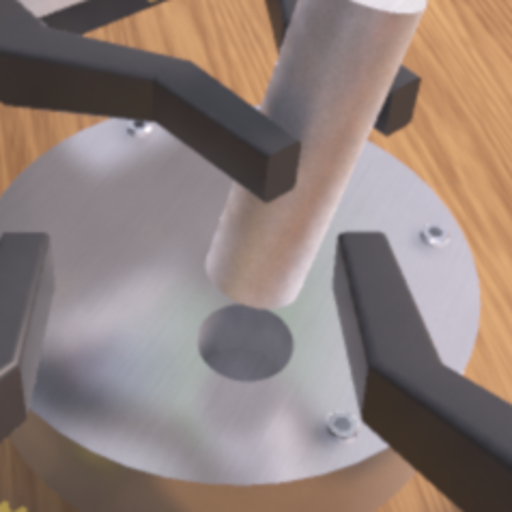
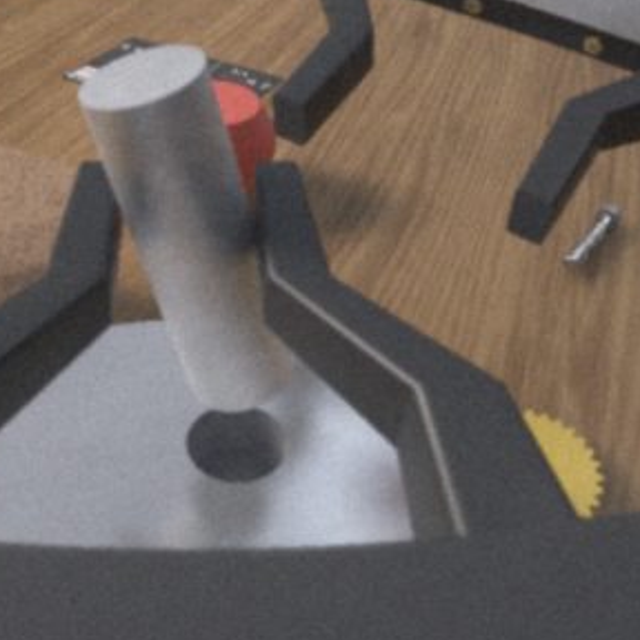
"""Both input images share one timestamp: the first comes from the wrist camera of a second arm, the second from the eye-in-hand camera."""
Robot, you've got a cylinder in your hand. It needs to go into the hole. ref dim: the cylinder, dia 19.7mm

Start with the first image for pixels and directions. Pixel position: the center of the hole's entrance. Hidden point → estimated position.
[245, 341]
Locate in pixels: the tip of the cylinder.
[252, 274]
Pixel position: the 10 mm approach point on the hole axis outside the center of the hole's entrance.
[248, 312]
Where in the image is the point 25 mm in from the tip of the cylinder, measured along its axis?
[292, 175]
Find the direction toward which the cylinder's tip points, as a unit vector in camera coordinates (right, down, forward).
[-0.25, 0.77, 0.58]
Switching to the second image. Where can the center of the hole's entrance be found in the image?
[236, 442]
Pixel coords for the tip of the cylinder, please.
[241, 372]
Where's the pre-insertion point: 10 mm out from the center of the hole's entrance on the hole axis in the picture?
[239, 412]
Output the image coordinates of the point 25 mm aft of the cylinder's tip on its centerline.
[208, 273]
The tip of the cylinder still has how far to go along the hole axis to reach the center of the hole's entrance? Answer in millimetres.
21.9 mm
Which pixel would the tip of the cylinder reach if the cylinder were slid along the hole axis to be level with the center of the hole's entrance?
[236, 442]
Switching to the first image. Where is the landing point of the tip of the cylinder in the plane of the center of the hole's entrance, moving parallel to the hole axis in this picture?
[245, 341]
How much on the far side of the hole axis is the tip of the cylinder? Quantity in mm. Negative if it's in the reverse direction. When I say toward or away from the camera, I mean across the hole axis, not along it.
0.0
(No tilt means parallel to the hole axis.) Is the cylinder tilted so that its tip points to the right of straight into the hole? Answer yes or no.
no
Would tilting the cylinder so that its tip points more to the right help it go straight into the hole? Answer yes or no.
yes
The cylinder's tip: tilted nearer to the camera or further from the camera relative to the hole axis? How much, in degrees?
10° nearer
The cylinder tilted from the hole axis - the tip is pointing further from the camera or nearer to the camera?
Nearer
